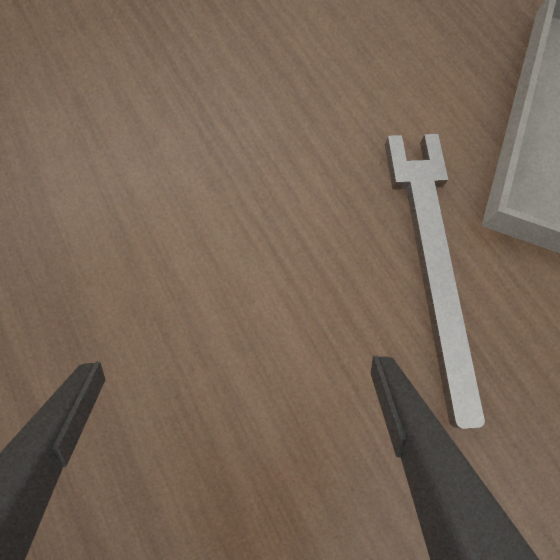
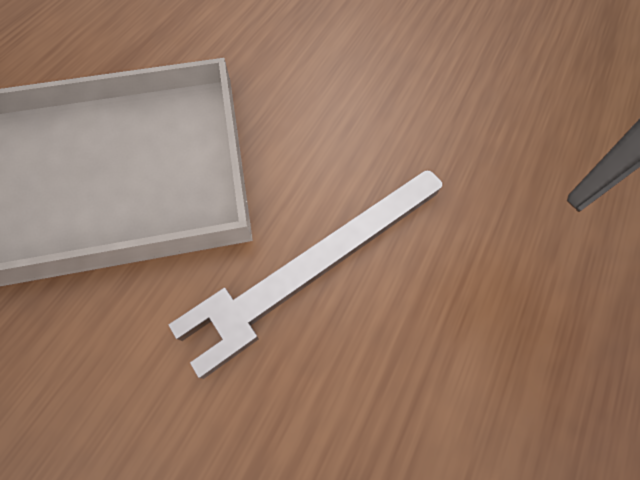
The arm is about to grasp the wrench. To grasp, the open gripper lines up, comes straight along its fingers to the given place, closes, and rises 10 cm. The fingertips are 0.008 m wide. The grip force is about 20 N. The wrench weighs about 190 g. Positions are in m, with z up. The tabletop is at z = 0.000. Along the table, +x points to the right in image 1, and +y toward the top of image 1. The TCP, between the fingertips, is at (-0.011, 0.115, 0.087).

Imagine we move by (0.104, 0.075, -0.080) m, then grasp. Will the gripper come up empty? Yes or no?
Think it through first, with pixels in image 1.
Open fingertips: (361, 252) and (511, 250)
Their height above the table: 0.007 m
Way in: clear.
The fingers overlap it by 0.007 m from their tips.
Width at the pads: 0.014 m
Once gripped, the pads press on it head-on.
Weight: about 190 g
Center of mass: (433, 253)
The pads can hold that.
Answer: No
